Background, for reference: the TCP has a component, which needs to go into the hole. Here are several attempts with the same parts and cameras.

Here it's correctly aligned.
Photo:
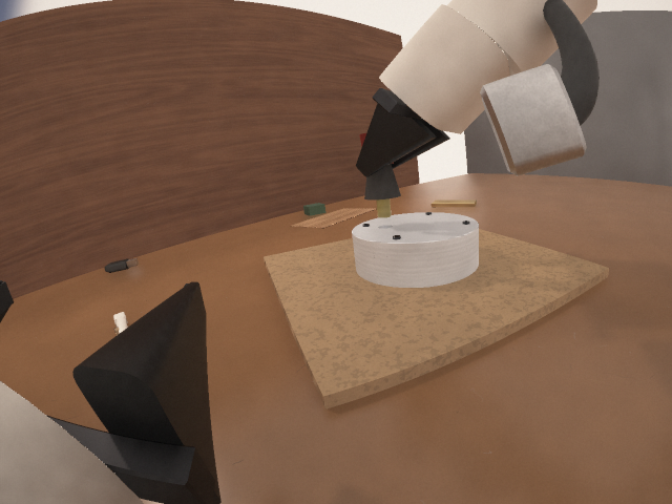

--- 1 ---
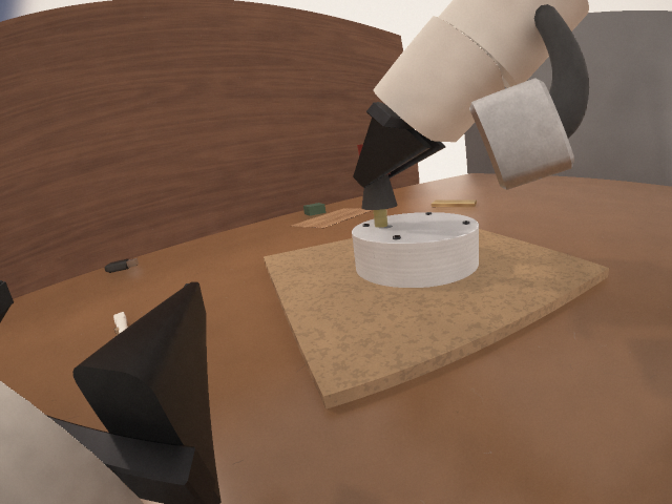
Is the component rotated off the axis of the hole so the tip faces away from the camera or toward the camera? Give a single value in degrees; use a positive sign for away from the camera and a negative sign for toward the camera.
0

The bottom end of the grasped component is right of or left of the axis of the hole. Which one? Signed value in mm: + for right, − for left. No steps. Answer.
-2.6
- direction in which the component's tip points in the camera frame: [0.12, 0.95, 0.28]

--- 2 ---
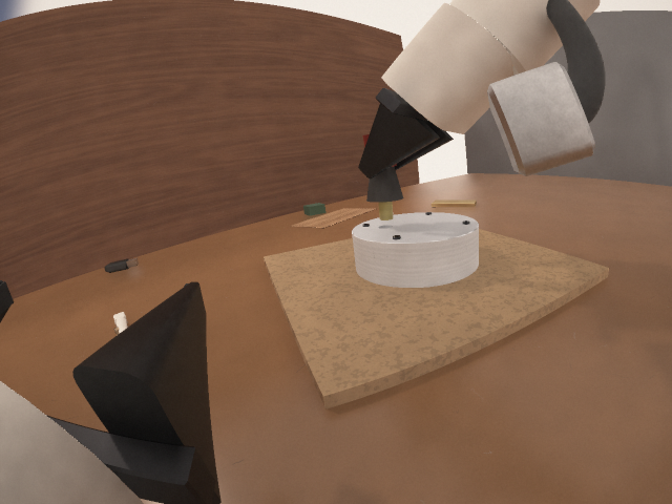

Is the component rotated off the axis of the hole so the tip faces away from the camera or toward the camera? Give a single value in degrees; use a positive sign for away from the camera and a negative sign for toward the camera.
0

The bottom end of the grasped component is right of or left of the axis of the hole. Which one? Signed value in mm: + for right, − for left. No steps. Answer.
1.1
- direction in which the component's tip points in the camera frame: [0.11, 0.95, 0.30]

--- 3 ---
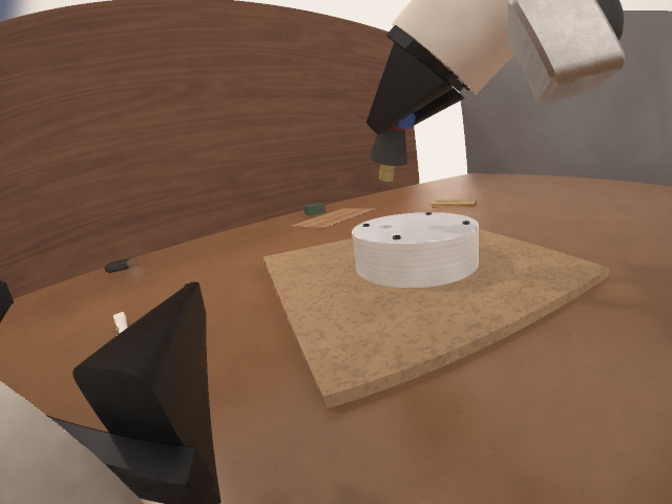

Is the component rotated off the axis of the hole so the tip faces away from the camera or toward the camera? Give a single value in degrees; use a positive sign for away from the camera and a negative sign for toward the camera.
17

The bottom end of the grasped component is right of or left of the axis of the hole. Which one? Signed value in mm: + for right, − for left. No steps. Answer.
3.0
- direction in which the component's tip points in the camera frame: [-0.06, 0.82, 0.57]

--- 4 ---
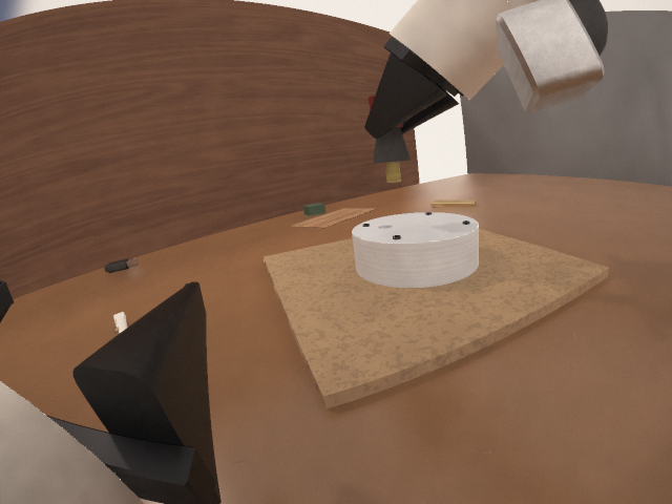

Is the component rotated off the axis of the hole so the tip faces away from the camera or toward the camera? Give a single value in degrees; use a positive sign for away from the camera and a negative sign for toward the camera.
0

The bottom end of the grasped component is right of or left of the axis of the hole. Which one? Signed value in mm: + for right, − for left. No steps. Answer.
7.7
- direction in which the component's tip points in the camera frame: [0.12, 0.95, 0.28]

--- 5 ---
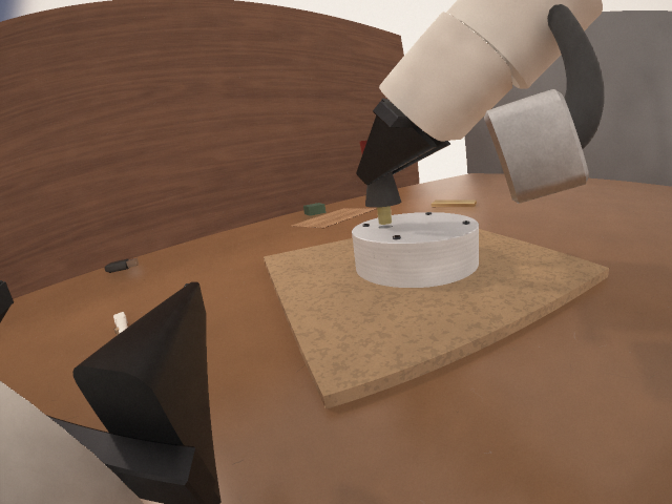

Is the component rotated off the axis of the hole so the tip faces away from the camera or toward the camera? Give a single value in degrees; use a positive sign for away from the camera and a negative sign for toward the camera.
2

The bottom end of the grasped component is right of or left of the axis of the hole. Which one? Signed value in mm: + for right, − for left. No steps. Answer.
0.1
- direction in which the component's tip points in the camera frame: [0.14, 0.94, 0.31]

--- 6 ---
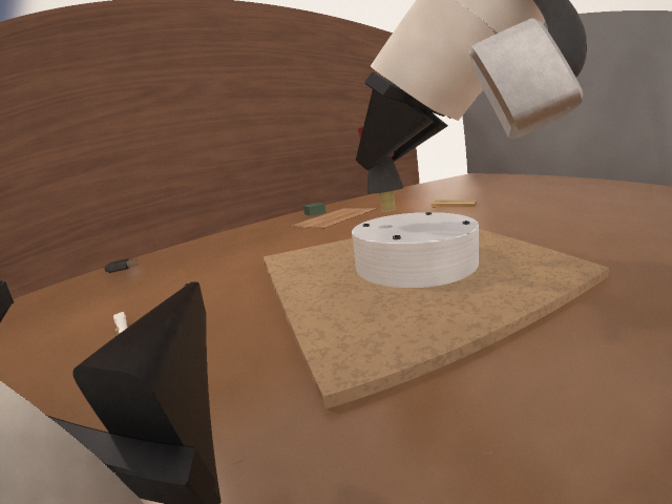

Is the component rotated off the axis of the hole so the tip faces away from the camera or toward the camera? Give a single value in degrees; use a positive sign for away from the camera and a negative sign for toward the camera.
-2

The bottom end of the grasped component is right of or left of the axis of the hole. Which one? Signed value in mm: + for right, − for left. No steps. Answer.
3.0
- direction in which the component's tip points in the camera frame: [0.19, 0.95, 0.24]

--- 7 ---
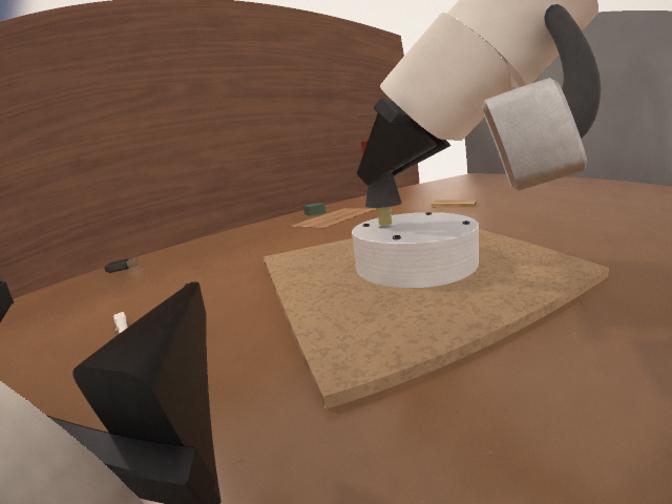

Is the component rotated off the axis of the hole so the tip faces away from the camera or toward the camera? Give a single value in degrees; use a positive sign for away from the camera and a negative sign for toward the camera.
0

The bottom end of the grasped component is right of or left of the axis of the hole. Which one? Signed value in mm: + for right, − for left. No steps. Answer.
0.1
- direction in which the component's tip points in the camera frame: [0.13, 0.95, 0.28]
